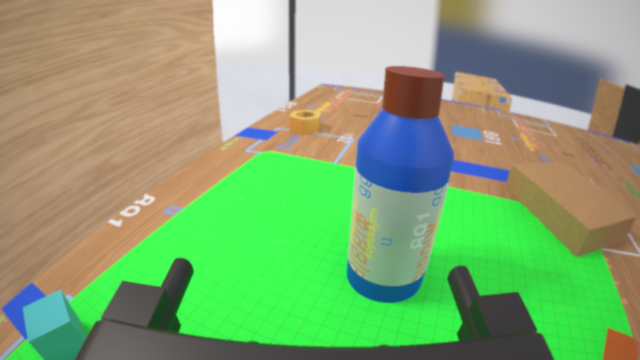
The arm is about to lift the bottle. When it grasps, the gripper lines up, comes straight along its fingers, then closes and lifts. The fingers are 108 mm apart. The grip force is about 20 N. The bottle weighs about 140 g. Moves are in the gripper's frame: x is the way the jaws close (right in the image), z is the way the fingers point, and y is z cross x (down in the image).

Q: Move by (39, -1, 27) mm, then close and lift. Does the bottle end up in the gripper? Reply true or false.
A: false
